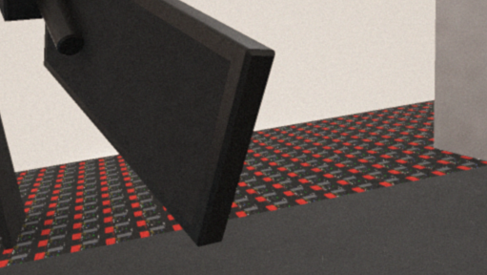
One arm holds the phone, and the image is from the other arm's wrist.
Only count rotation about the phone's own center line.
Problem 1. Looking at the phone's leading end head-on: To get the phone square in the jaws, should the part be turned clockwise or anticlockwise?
Anticlockwise
